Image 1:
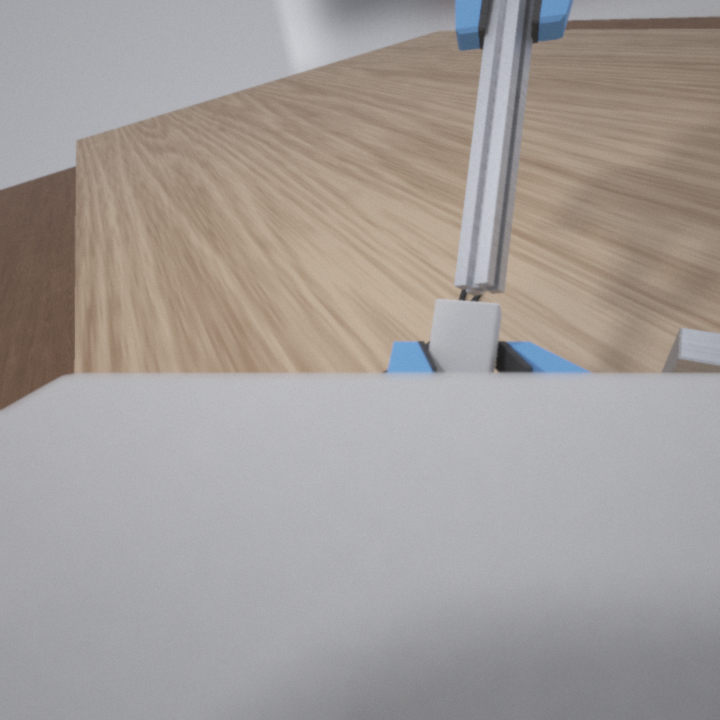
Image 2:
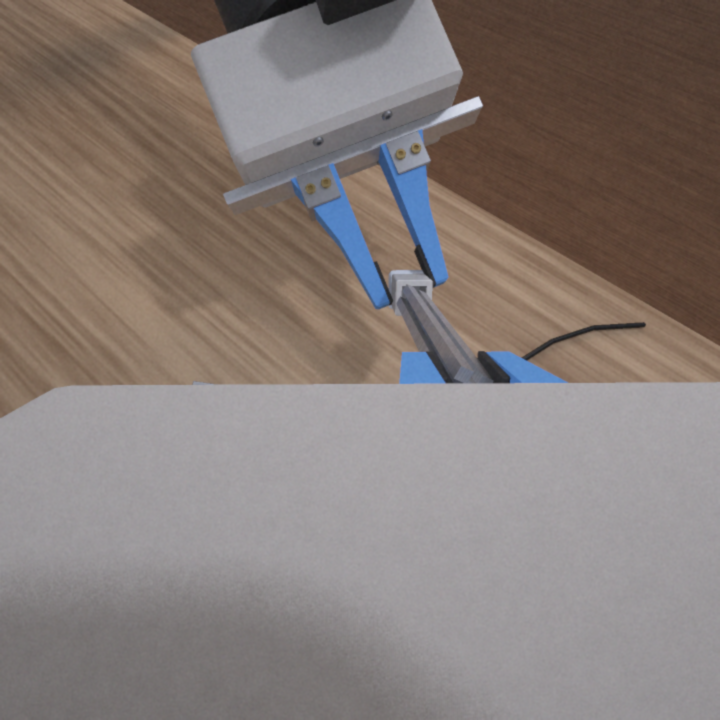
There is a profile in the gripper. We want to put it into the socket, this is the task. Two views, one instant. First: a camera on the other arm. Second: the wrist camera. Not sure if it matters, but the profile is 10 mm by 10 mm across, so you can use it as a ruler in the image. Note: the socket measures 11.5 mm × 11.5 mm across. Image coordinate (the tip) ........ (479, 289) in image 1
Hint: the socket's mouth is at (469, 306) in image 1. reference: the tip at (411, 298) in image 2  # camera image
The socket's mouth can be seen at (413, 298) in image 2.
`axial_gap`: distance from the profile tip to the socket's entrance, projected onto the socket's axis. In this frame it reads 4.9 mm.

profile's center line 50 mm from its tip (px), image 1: (498, 122)
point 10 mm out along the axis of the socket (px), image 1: (474, 272)
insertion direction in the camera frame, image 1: [-0.14, 0.99, -0.03]
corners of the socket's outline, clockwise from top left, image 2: (401, 286), (426, 286), (425, 310), (401, 310)
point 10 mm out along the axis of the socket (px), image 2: (417, 302)
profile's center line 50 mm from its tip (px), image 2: (433, 334)
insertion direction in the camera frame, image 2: [-0.02, -0.33, 0.94]
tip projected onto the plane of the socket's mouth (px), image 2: (409, 296)
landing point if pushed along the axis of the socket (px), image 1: (476, 306)
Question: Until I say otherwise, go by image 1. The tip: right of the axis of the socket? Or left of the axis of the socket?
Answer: right
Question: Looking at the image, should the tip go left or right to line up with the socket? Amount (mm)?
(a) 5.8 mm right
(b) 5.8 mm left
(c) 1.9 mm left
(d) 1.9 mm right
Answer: c
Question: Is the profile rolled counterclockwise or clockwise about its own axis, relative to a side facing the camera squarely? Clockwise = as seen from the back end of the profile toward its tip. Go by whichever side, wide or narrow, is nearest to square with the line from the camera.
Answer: clockwise
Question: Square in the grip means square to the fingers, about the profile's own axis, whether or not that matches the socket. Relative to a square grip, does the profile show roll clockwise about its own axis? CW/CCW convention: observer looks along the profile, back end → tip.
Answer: yes
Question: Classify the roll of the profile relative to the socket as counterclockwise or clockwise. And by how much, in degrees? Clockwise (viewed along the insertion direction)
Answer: clockwise, 26°
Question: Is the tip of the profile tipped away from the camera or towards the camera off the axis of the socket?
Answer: towards
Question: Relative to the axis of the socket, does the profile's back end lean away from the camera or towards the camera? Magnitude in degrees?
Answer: away, 4°
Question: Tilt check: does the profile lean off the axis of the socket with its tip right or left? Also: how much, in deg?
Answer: right, 1°
